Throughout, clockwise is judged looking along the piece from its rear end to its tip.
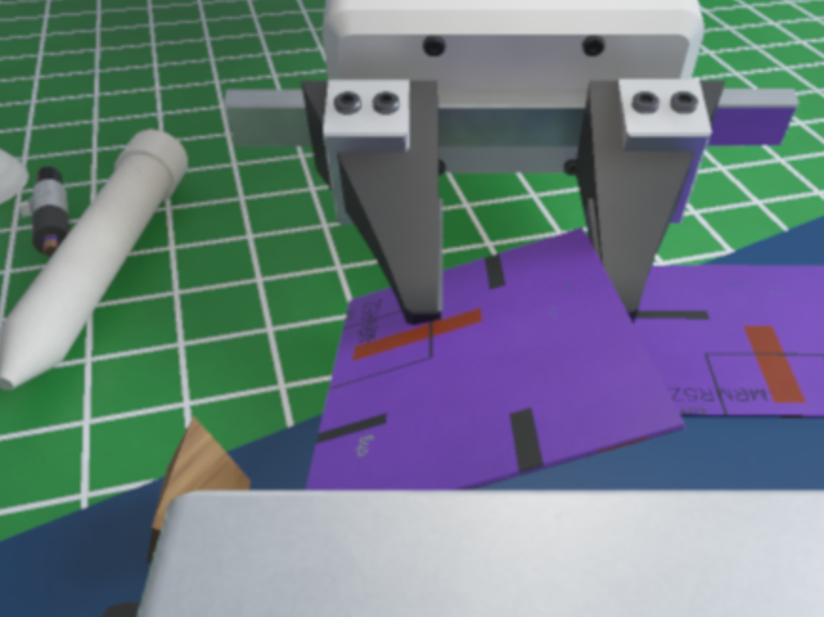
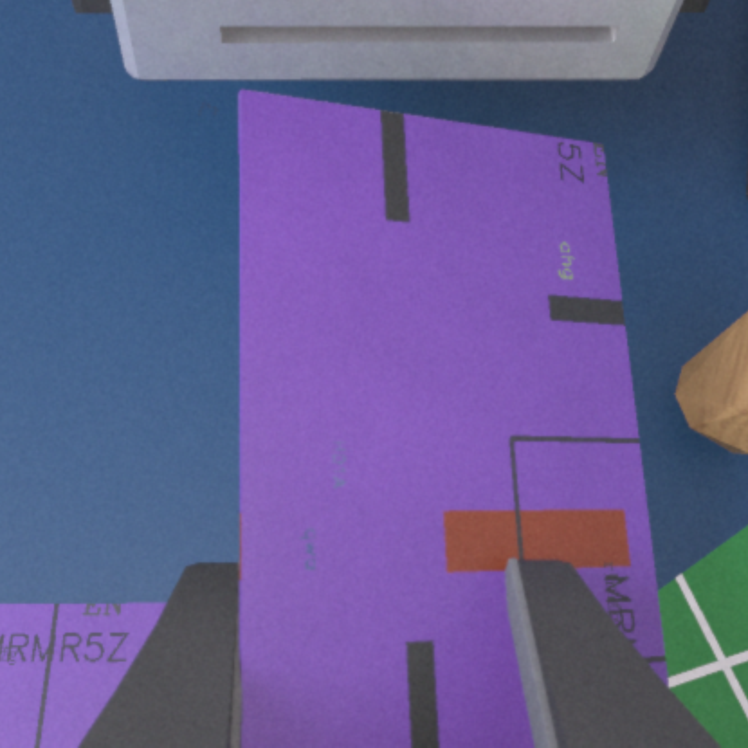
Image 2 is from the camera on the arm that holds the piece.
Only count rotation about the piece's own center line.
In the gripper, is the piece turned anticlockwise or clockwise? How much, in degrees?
18° clockwise
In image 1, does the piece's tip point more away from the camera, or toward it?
Toward
